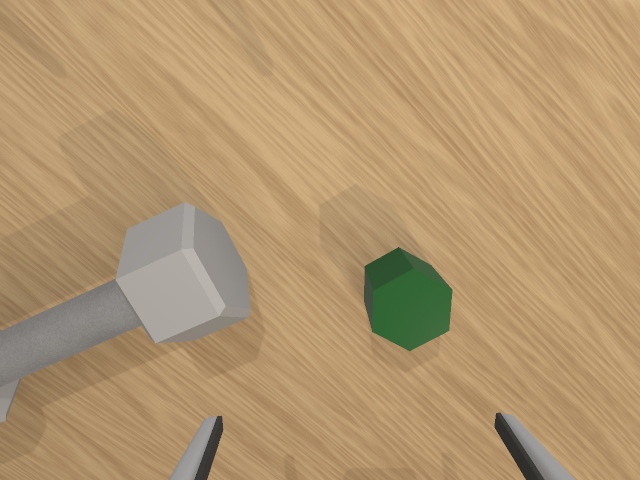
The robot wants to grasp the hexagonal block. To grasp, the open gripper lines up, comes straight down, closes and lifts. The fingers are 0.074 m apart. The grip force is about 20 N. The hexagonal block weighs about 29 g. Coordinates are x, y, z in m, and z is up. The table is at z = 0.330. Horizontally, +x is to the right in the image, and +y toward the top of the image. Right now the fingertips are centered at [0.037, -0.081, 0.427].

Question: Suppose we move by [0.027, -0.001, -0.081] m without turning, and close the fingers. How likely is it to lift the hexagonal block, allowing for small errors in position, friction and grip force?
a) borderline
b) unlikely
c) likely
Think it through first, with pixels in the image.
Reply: Open fingertips: [319, 302] and [475, 300]
Their height above the table: 0.016 m
Way in: clear.
The fingers overlap it by 0.016 m from their tips.
Width at the pads: 0.033 m
Once gripped, the pads press on it head-on.
Weight: about 29 g
Center of mass: [403, 296], 0.003 m horizontally from the middle of where it's gripped
The pads can hold that.
Answer: c

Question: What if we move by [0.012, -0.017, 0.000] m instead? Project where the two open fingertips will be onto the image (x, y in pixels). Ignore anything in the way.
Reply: [268, 472] and [528, 469]

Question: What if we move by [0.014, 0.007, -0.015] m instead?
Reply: [280, 367] and [522, 365]
